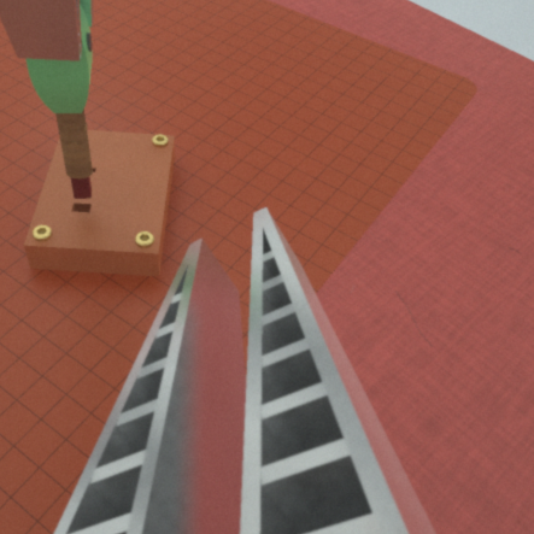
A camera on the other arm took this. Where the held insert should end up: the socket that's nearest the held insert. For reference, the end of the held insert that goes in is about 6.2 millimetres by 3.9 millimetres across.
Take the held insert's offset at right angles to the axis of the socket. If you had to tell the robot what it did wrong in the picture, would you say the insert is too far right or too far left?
I'd say it's too far right.

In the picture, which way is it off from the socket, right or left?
right
